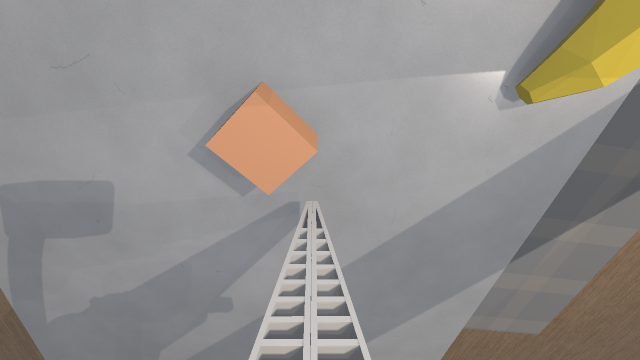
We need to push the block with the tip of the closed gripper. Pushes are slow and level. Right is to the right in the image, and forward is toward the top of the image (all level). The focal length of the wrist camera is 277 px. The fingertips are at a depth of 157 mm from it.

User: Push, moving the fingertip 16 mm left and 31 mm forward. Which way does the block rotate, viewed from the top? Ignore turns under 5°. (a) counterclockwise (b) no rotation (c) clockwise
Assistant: b
